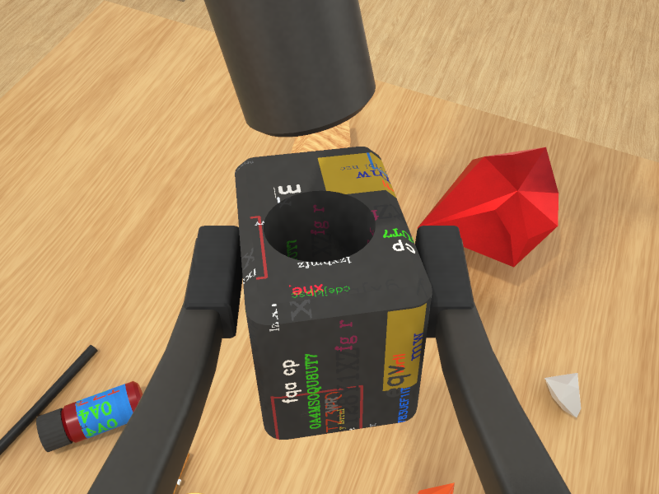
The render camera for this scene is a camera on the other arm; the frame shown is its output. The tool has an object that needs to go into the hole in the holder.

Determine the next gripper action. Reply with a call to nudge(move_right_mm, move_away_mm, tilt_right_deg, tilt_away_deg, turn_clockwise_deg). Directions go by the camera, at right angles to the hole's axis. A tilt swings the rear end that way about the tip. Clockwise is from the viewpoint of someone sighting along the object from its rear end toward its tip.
nudge(0.6, 3.2, 12, -5, 0)
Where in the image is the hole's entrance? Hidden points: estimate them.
(319, 224)
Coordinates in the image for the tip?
(311, 108)
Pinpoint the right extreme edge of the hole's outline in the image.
(375, 221)
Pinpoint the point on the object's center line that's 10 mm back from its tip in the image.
(295, 48)
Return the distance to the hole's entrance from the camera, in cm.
12.2 cm
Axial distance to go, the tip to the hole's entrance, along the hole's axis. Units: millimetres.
27.0 mm
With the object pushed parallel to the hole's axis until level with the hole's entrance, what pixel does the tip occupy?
(316, 234)
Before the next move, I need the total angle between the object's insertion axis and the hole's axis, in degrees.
13
